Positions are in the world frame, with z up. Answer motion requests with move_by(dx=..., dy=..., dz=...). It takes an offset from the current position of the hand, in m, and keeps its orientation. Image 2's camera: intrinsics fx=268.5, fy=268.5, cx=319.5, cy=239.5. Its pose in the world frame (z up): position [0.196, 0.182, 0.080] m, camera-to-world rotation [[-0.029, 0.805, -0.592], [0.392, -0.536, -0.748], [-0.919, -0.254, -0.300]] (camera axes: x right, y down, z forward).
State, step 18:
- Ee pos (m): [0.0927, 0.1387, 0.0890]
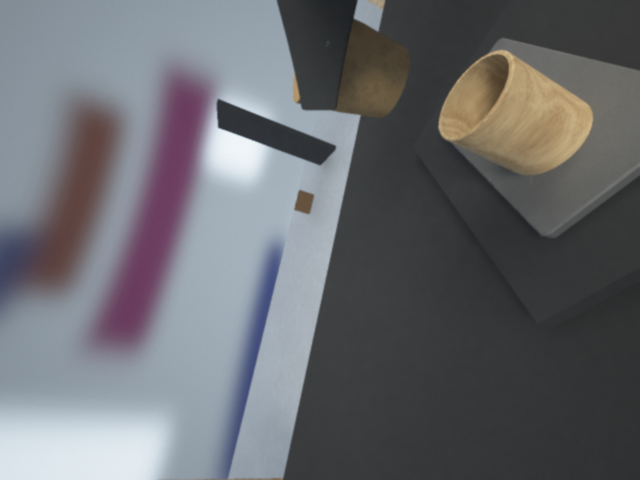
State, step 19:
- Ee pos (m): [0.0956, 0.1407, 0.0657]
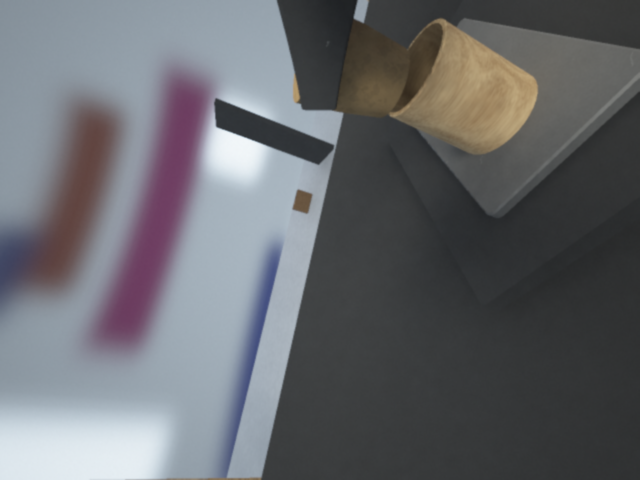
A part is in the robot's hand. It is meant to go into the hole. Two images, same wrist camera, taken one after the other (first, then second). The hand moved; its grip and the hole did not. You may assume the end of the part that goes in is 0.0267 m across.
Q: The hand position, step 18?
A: [0.0927, 0.1387, 0.0890]
